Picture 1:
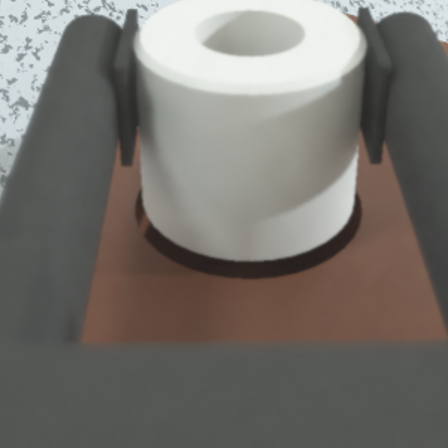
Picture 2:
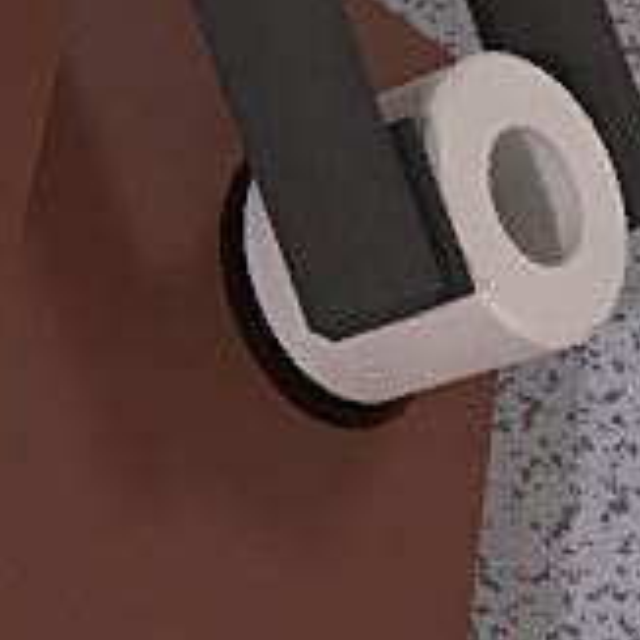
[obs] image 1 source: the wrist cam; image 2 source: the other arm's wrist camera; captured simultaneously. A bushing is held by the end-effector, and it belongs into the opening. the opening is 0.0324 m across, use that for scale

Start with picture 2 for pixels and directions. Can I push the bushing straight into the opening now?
Yes. It's lined up and straight, so push it straight in.

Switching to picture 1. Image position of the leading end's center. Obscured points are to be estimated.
x=247, y=192

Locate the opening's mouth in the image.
x=248, y=202

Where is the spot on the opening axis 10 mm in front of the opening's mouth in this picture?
x=248, y=143

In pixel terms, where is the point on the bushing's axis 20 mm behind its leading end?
x=249, y=65

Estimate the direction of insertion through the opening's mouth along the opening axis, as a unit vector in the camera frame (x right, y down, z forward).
[0.01, 0.88, 0.47]

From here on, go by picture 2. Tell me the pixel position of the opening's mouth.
x=331, y=279

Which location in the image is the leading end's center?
x=347, y=264

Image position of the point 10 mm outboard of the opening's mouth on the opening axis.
x=403, y=254

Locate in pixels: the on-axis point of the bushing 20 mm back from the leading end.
x=497, y=209

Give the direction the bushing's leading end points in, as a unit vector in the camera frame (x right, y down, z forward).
[-0.62, 0.22, 0.75]

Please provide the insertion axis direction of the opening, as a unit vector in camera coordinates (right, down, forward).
[-0.63, 0.23, 0.75]

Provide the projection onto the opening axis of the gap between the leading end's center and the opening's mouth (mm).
3 mm

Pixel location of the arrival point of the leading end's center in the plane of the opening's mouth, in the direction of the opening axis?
x=329, y=270

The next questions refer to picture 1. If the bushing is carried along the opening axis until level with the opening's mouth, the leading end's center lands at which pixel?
x=247, y=206

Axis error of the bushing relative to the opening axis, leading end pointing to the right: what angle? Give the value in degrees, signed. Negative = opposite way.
-0.2

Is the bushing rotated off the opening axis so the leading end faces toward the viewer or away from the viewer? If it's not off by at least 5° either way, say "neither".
neither
